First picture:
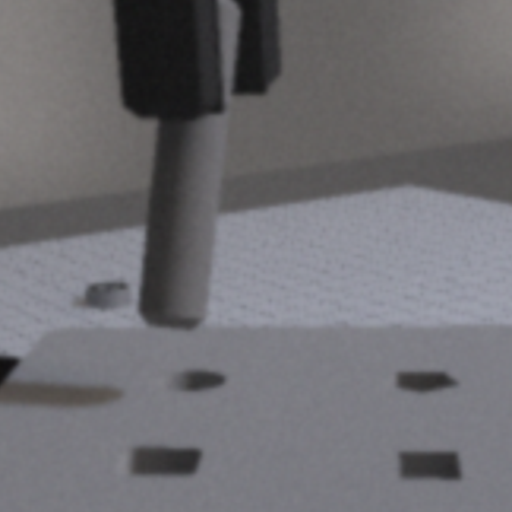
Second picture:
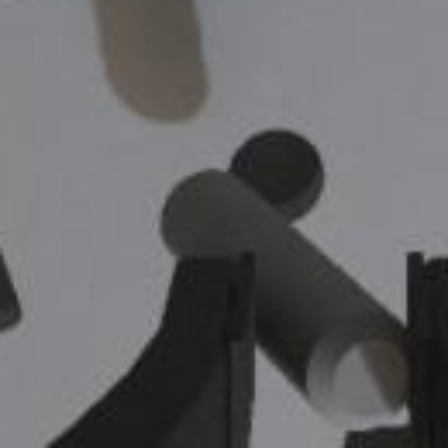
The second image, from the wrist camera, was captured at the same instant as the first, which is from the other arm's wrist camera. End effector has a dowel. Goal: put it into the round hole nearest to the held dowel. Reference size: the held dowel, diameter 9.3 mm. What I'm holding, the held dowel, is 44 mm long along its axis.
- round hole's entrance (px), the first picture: [192, 380]
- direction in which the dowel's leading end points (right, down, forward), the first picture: [-0.11, 0.99, 0.01]
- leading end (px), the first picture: [170, 327]
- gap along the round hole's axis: 9.5 mm

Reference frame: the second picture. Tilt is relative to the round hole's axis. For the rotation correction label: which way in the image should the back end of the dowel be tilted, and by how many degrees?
Left, 16°

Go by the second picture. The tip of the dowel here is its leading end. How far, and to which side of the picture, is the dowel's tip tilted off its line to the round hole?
16° to the left
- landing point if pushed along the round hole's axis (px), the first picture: [173, 396]

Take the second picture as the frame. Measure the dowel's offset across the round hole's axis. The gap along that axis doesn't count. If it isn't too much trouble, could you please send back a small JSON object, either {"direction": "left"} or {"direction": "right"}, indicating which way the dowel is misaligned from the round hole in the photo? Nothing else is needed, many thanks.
{"direction": "left"}
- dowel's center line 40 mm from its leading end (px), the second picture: [350, 358]

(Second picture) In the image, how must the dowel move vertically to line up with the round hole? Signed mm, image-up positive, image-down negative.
+0.8 mm

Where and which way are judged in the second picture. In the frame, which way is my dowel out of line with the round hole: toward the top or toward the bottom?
bottom
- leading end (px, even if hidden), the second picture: [202, 213]
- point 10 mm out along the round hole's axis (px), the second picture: [280, 205]
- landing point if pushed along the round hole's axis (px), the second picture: [202, 187]
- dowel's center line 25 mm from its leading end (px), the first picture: [190, 141]

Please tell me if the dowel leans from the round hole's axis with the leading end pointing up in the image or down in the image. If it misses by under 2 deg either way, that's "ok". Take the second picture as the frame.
ok
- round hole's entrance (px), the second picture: [276, 177]
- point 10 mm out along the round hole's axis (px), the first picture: [189, 311]
